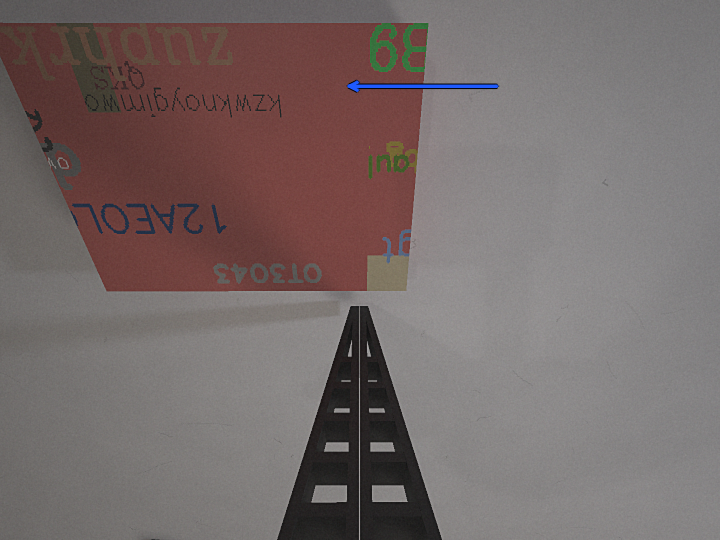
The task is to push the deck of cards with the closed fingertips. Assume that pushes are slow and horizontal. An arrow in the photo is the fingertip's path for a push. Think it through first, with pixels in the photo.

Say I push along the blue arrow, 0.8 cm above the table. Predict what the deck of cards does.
Center of mass: (248, 175)
Path: (496, 86) to (349, 86)
Looking along the push, its line passes 2.1 cm right of the center of mass.
Pushing on the right turns it counterclockwise.
Answer: It slides, and turns counterclockwise by about 10° (seen from above).
